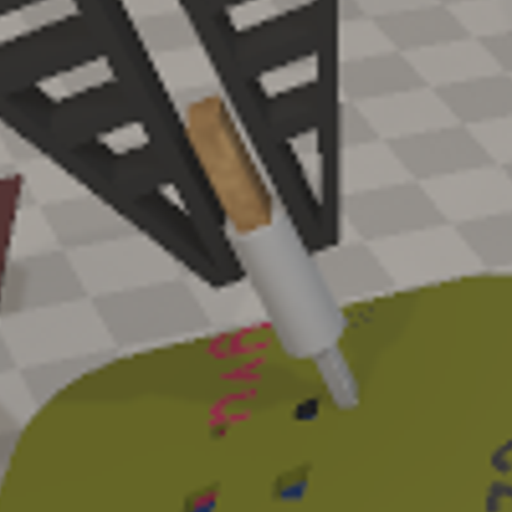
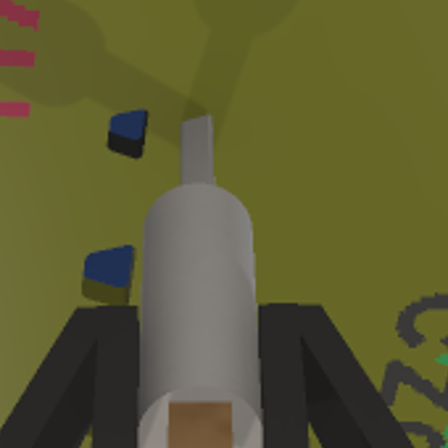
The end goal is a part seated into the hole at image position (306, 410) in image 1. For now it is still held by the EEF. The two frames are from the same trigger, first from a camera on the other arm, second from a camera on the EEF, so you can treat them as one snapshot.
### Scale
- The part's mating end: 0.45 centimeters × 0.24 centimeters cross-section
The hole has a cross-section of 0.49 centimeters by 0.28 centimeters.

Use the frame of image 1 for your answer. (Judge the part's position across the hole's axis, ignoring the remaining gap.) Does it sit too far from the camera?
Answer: No.

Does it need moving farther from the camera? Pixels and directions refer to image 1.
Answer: Yes.

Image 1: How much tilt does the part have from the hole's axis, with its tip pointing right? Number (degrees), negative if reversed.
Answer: +3.8

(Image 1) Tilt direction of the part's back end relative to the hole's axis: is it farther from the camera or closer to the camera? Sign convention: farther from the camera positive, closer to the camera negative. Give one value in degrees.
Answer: -0.2
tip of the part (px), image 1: [347, 398]
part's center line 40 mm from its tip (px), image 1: [205, 117]
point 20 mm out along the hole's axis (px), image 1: [247, 271]
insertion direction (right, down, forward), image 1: [0.29, 0.78, 0.55]
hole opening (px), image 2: [127, 133]
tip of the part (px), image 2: [196, 136]
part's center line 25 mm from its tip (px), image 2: [200, 414]
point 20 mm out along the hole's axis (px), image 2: [137, 342]
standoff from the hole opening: 0.3 mm
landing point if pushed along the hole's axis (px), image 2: [196, 134]
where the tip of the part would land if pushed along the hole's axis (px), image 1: [348, 400]

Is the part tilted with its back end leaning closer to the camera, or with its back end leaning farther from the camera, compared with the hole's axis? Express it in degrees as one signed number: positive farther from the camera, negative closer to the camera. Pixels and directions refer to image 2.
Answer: +0.8
